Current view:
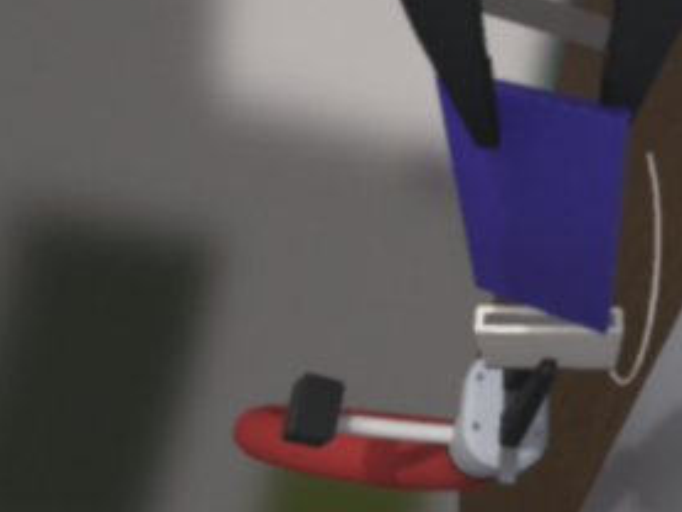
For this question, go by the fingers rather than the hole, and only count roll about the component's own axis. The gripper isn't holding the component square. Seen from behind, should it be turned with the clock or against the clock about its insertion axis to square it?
It should be turned against the clock.

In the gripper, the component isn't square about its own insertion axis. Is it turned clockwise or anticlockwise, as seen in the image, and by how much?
clockwise, 26°

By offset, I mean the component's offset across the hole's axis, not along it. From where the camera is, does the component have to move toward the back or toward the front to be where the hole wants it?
back

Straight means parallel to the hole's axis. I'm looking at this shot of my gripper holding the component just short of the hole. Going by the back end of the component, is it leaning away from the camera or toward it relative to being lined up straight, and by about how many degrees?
Away from the camera, 10°

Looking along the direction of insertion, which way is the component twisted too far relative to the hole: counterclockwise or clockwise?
clockwise

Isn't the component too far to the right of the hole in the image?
No

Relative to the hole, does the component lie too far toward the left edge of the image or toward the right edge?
It lies too far toward the left edge.
